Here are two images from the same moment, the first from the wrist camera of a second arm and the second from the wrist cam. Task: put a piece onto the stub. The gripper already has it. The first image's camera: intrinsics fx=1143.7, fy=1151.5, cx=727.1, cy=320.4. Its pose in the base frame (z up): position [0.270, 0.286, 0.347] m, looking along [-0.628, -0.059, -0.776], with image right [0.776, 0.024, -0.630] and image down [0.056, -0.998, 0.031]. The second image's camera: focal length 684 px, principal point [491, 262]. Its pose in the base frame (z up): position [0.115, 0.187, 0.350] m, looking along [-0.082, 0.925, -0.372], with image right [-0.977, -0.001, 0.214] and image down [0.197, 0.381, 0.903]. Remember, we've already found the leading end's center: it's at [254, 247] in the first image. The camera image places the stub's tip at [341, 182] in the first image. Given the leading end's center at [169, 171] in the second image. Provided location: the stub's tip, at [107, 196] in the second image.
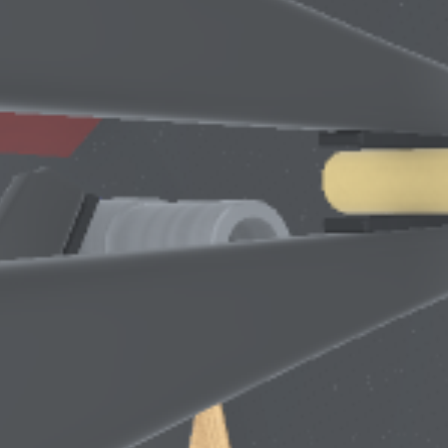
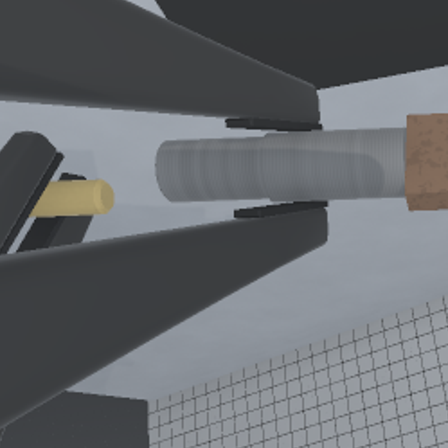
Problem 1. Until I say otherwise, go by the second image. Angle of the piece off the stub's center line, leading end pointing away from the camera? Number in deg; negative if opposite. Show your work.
If it were straight, the piece would be seen about 66° from end-on
It's seen about 65° from end-on
Its back end leans 66 - 65 = 1° toward the camera, so its leading end points away from the camera
=> +1

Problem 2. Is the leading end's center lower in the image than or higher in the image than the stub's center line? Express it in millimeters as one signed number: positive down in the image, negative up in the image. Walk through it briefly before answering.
Leading end at [169, 171], stub at [107, 196]
Gap along the axis ≈ 13.5 mm
Pushed straight on, it lands at [86, 174]
Its miss has a component of 22.7 px up in the image
Scale that way ≈ 6.01 px/mm
Offset = 22.7 / 6.01 = 3.8 mm
=> -3.8

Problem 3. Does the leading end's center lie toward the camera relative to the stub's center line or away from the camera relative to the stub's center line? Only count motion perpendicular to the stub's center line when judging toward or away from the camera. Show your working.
The second image: leading end at [169, 171], stub at [107, 196]
The first image: leading end at [254, 247], stub at [341, 182]
Let g be the gap along the axis, d the offset away from the second image's camera, and s the offset downward in the second image
s ≈ -3.8 mm
In the second image it looks 9.3 mm out along the axis: 0.88 g + 0.47 d + 0.01 s = 9.3
In the first image it looks 6.8 mm across the axis (down is positive): -0.83 d - 0.56 s = 6.8
Solving: g = 13.6 mm, d = -5.6 mm
=> Toward
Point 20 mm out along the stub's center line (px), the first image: [210, 183]
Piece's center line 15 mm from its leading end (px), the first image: [163, 248]
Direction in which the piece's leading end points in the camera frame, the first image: [0.88, 0.03, -0.48]
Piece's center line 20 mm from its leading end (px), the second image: [291, 167]
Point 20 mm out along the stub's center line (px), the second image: [224, 192]
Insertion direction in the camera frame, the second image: [-1.00, 0.04, -0.02]
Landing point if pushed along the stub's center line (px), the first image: [344, 250]

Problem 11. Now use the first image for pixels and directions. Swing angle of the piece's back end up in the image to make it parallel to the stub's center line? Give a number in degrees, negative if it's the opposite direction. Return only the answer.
+1

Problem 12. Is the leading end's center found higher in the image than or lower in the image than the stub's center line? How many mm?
Lower, 6.8 mm

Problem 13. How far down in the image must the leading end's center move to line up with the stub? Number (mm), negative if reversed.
-6.8
